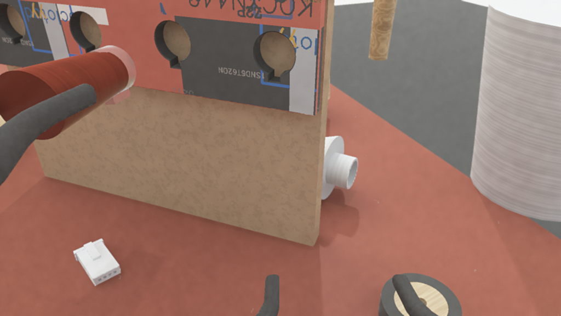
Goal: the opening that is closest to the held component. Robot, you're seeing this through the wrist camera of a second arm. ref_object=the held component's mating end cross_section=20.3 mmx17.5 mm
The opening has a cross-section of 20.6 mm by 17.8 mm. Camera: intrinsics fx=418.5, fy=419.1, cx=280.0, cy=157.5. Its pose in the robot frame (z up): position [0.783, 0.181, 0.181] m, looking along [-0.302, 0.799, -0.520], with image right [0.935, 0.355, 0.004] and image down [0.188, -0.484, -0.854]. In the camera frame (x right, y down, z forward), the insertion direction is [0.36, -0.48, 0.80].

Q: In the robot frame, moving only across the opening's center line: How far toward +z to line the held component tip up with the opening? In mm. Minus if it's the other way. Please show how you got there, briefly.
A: Move toward the bottom of the picture ≈ 0.1 mm, along [0.43, 0.00, -0.90]
Move further from the camera ≈ -5.9 mm, along [-0.90, 0.00, -0.43]
z: 0.1 × -0.9 + -5.9 × -0.43 = 2.4 mm
So: 2.4
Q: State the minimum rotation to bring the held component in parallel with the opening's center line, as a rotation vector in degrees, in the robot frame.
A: [2, 0, -3]
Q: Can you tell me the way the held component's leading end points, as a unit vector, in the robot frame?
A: [-0.05, 1.00, -0.04]
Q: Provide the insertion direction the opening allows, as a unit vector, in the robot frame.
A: [0.00, 1.00, 0.00]
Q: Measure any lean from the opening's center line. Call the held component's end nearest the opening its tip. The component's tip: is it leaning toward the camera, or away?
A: away
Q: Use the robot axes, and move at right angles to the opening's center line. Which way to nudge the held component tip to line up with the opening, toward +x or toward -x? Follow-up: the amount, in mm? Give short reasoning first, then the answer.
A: Move toward the bottom of the picture ≈ 0.1 mm, along [0.43, 0.00, -0.90]
Move further from the camera ≈ -5.9 mm, along [-0.90, 0.00, -0.43]
x: 0.1 × 0.43 + -5.9 × -0.9 = 5.4 mm
So: 5.4 mm +x
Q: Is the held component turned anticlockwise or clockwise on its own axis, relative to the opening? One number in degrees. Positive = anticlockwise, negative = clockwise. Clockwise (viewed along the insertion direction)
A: 10
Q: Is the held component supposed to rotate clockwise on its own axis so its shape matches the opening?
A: Yes
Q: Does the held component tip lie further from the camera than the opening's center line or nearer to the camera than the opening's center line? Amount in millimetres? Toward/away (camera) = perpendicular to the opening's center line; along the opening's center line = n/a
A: 5.9 mm further
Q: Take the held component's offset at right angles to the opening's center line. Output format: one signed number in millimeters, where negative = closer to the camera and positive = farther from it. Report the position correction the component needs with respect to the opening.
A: -5.9
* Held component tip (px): (117, 67)
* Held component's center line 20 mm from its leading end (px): (81, 83)
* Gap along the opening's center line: 30.4 mm
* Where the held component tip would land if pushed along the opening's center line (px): (162, 46)
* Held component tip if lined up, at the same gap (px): (127, 62)
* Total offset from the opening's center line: 5.9 mm
